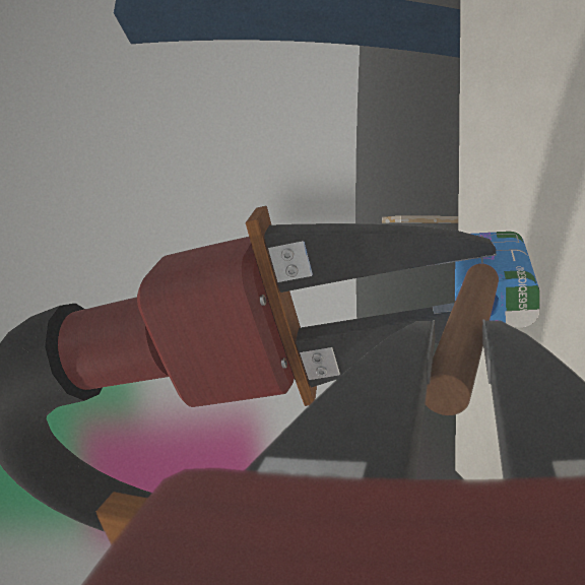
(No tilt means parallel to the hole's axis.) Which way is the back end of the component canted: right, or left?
It's canted left.
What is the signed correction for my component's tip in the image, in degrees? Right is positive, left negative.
-9°
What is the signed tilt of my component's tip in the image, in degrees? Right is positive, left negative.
9°
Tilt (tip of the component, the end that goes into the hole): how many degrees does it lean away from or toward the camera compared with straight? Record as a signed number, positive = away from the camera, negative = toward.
4°
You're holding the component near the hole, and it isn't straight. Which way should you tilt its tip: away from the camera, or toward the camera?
toward
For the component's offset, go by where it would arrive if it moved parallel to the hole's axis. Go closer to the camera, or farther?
Farther.
